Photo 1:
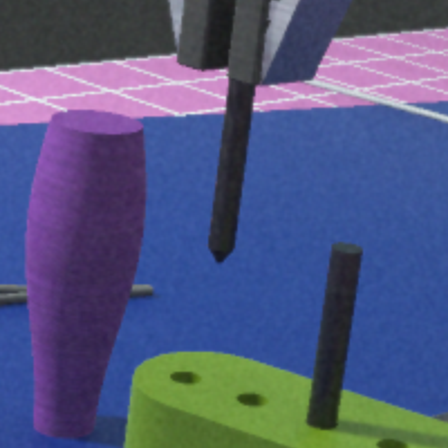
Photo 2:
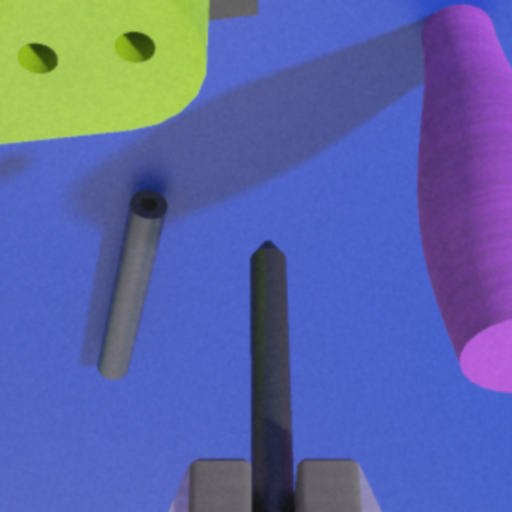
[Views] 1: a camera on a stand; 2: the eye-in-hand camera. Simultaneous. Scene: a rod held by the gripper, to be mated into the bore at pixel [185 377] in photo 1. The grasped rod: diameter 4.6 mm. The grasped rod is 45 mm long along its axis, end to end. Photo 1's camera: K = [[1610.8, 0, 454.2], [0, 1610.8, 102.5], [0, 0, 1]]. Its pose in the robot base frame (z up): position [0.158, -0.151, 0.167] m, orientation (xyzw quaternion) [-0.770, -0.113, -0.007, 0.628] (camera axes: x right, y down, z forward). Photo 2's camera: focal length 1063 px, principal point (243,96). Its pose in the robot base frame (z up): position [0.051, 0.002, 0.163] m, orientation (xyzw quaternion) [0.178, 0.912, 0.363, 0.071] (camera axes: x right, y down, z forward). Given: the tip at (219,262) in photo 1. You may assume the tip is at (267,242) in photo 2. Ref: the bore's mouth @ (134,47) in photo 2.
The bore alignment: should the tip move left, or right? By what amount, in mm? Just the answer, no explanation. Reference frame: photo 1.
2.9 mm left
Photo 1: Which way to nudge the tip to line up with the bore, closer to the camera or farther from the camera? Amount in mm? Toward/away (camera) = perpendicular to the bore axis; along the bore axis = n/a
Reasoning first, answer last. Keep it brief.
Photo 1: tip at (219,262), bore at (185,377)
Photo 2: tip at (267,242), bore at (134,47)
Let g be the gap along the axis, d the offset away from photo 1's camera, and s the offset to the right in photo 1
s ≈ 2.9 mm
In photo 1 it looks 19.7 mm out along the axis: 0.92 g + 0.39 d = 19.7
In photo 2 it looks 19.6 mm across the axis (right is positive): 0.73 d - 0.68 s = 19.6
Solving: g = 8.9 mm, d = 29.6 mm
Answer: 29.6 mm closer
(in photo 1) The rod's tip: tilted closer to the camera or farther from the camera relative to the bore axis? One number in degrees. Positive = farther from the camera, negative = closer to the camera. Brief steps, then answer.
Tip at (219,262)
20 mm back along its center line: (233,149)
If it were straight, that would be at (233,149)
The difference has a component of 0.0 px farther from the camera
At about 1.55 px/mm, that's 0.0 / 1.55 = 0.0 mm
Its rear end leans asin(0.0 / 20) = 0° that way
Answer: 0
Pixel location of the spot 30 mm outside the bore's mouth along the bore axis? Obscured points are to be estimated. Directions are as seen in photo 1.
(209,190)
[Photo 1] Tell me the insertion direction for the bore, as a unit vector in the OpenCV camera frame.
[-0.15, 0.97, 0.21]
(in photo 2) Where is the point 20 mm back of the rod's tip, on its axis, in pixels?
(270,380)
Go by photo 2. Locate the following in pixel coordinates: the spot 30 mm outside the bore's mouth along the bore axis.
(111,249)
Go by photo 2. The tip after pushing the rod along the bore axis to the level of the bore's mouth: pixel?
(266,190)
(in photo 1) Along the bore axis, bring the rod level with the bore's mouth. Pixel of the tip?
(212,311)
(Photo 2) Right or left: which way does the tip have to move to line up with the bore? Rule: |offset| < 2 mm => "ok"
Left
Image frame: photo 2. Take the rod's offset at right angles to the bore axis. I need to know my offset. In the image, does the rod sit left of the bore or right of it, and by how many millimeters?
Right of it, 17.2 mm
